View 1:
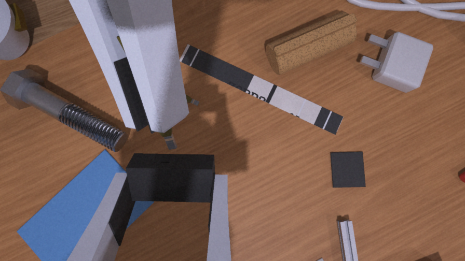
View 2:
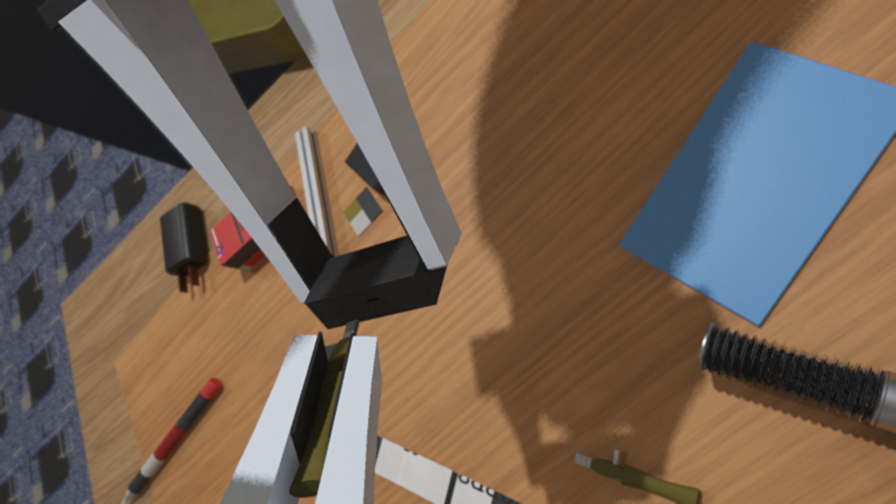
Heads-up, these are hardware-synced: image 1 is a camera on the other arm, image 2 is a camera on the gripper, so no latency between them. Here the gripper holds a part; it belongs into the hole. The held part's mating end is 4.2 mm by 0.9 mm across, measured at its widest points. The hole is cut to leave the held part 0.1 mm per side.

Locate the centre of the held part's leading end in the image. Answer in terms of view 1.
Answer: [172, 148]
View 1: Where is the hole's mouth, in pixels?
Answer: [165, 162]
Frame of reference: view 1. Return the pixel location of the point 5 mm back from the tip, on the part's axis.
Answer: [169, 139]
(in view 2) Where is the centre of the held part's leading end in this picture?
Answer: [352, 322]
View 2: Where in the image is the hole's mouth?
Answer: [372, 299]
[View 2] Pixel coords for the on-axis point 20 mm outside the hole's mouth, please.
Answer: [350, 357]
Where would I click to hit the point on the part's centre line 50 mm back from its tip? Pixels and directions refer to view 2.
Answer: [308, 487]
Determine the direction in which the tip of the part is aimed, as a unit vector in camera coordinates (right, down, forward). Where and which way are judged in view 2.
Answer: [0.05, -0.55, 0.83]
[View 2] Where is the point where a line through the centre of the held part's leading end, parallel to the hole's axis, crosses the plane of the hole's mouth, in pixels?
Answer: [360, 302]
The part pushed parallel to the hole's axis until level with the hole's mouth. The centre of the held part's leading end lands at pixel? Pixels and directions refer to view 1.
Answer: [174, 162]
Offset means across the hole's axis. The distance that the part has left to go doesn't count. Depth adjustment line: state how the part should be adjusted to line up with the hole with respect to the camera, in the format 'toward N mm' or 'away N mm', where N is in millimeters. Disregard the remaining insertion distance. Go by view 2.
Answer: toward 2.9 mm
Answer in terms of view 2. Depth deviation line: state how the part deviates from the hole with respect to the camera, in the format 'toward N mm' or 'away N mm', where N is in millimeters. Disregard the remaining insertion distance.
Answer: away 2.9 mm
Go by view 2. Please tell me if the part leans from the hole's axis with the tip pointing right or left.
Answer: Left
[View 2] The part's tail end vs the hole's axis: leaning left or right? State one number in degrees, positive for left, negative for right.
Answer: -5
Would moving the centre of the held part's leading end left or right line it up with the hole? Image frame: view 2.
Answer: Right
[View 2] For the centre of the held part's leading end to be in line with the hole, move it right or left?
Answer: Right
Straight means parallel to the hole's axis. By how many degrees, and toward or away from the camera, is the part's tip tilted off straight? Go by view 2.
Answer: 11 degrees, away from the camera.
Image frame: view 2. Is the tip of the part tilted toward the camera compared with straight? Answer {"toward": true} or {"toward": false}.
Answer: {"toward": false}
